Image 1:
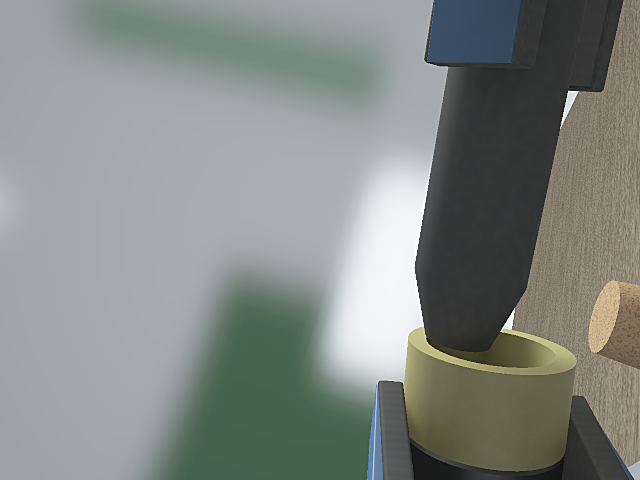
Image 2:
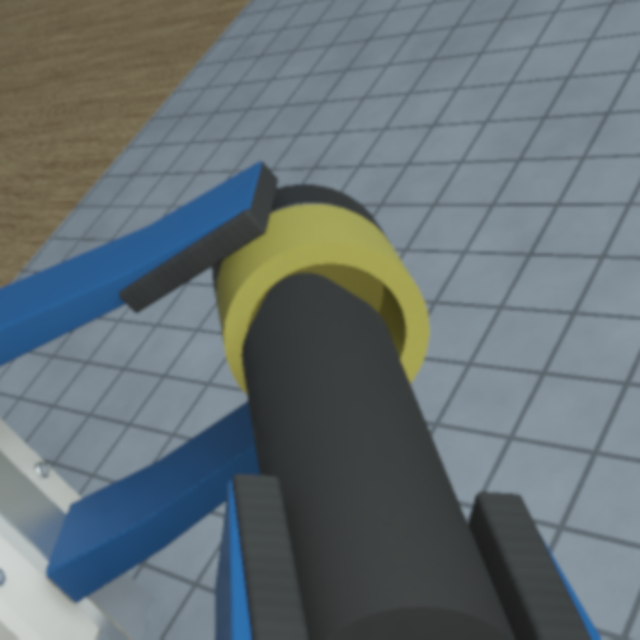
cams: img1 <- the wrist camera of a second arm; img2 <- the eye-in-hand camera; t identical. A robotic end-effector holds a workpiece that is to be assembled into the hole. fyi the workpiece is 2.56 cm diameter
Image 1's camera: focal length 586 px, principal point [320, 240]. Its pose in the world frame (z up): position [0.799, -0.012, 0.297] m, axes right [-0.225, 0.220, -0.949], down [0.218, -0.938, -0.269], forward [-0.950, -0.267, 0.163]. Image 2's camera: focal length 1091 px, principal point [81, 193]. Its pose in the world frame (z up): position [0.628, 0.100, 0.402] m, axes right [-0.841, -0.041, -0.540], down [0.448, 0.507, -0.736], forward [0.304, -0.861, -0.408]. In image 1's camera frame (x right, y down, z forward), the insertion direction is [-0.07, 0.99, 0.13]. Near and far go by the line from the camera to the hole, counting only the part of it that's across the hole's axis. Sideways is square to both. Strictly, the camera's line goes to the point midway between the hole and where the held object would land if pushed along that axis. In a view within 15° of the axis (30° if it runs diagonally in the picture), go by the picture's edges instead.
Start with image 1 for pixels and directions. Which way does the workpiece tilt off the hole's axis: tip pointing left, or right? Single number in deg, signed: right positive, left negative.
-4.7

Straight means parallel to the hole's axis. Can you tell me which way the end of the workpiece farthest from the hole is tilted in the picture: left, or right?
Right

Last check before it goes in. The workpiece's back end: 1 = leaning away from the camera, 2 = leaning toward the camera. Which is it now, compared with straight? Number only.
2

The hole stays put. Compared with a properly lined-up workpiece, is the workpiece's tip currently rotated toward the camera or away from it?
The tip is rotated 2.5° away from the camera.

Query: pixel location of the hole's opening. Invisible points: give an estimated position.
[489, 345]

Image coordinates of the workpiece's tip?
[457, 339]

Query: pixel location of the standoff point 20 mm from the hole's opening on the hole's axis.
[498, 262]

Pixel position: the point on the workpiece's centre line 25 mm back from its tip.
[476, 236]

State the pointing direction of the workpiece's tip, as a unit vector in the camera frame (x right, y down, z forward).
[-0.13, 0.97, 0.19]

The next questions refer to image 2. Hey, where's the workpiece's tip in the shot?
[303, 309]

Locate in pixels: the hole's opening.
[326, 336]

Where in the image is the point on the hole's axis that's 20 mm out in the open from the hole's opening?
[345, 388]

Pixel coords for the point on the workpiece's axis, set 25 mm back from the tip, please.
[324, 385]

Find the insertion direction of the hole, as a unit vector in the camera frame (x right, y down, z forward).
[0.05, -0.31, 0.95]

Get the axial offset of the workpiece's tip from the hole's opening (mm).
0.9

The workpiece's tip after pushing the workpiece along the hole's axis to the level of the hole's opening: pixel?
[302, 307]

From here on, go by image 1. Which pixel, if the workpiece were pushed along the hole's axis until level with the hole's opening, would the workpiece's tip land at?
[457, 342]
